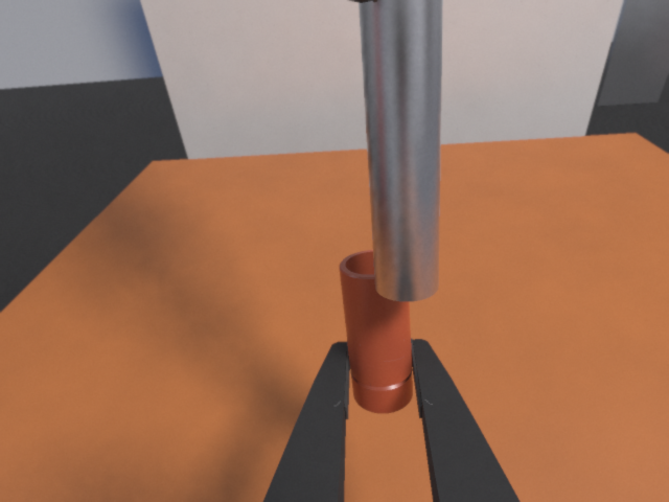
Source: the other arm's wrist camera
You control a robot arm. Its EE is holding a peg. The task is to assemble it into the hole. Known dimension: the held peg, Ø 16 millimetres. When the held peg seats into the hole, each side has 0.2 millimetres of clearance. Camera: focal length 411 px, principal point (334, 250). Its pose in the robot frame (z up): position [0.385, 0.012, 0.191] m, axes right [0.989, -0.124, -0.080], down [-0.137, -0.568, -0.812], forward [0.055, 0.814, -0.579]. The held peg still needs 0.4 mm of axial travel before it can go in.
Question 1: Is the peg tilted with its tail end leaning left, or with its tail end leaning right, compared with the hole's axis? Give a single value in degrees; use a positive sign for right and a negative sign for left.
1

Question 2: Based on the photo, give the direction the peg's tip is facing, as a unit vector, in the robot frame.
[-0.01, -0.19, -0.98]

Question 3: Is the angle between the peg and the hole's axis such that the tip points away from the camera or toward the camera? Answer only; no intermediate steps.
away

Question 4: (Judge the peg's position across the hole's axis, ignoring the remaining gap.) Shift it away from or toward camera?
Away

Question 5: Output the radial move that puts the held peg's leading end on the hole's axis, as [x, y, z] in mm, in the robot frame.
[-5.4, 17.1, -3.9]

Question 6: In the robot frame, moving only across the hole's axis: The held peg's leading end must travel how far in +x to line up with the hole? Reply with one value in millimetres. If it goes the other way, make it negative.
-5.4

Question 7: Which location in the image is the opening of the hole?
(372, 262)

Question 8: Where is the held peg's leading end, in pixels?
(406, 285)

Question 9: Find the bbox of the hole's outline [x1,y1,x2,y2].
[345, 251, 400, 274]

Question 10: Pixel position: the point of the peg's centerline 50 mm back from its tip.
(401, 73)

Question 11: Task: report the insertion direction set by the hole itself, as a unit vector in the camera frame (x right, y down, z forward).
[0.11, 0.92, 0.38]

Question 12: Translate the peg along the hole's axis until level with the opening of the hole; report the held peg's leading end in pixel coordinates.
(406, 286)

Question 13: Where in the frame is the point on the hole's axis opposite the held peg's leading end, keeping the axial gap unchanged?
(372, 261)
